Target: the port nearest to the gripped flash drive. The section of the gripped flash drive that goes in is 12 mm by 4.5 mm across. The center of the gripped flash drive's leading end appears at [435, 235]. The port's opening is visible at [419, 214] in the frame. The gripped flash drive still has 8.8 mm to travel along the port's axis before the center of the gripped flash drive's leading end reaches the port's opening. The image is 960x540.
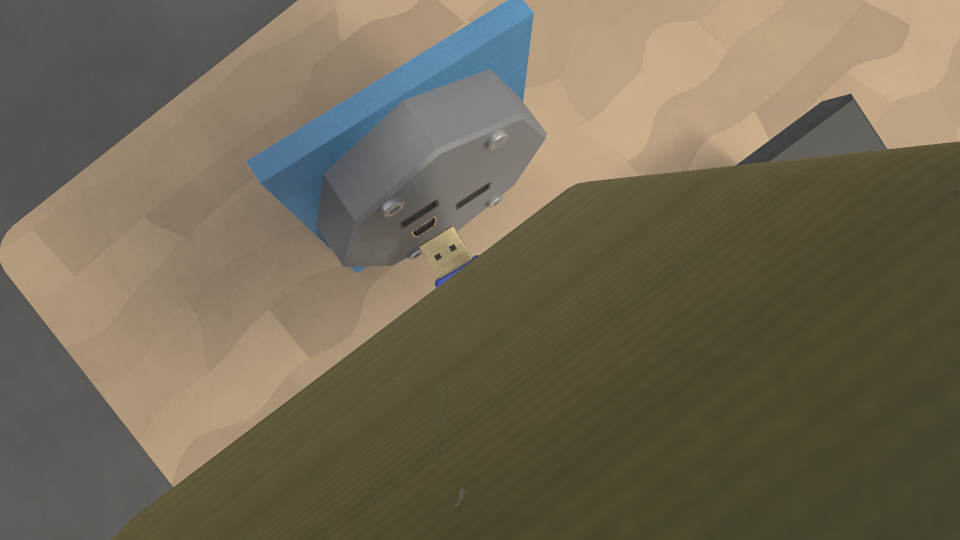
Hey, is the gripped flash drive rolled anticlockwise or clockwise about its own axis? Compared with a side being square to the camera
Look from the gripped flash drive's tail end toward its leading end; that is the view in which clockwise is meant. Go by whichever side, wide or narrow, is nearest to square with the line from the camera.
Anticlockwise
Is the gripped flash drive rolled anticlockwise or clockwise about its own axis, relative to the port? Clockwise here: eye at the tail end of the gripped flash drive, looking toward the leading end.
Anticlockwise
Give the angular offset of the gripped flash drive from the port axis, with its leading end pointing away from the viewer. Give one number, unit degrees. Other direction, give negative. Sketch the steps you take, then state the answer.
If it were straight, the gripped flash drive would be seen about 75° from end-on
It's seen about 94° from end-on
Its tail end leans 94 - 75 = 19° away from the viewer, so its leading end points toward the viewer
Answer: -19
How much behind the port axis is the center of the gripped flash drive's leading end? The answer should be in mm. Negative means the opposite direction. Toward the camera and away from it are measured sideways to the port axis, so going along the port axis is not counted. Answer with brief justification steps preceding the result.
Leading end at [435, 235], port at [419, 214]
Gap along the axis ≈ 8.8 mm
Pushed straight in, it lands at [420, 212]
Its miss has a component of 0.8 px toward the viewer
Scale that way ≈ 1.01 px/mm
Offset = 0.8 / 1.01 = 0.8 mm
Answer: -0.8
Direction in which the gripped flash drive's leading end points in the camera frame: [-0.52, -0.84, -0.17]
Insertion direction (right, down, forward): [-0.56, -0.81, 0.17]
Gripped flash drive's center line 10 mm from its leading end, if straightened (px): [454, 261]
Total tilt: 20 degrees
